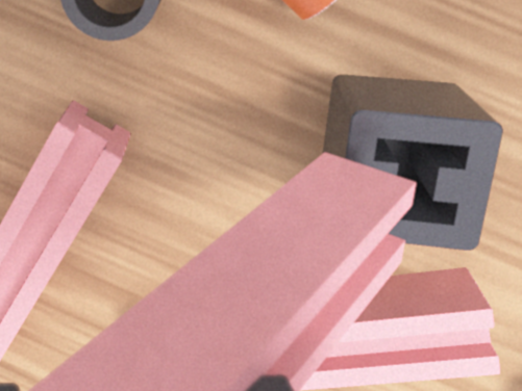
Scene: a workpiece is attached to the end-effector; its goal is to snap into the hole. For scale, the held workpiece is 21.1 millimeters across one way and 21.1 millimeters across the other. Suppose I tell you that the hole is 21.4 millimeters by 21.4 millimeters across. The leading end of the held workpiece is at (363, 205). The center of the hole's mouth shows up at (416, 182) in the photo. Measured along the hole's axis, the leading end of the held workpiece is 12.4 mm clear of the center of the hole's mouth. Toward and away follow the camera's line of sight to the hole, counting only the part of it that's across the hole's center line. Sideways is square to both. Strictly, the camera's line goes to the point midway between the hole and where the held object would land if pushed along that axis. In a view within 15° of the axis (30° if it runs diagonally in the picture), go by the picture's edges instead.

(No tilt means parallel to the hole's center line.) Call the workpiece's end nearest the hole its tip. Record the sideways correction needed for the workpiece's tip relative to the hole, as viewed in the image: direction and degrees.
Left, 30°
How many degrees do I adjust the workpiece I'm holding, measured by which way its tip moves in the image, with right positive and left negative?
-30°
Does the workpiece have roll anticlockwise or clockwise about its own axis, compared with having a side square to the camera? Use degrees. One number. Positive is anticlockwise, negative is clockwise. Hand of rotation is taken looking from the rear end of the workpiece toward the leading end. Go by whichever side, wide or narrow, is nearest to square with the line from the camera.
28
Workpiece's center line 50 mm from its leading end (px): (252, 317)
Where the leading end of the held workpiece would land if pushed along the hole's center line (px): (353, 183)
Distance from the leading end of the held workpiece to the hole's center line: 14.6 mm
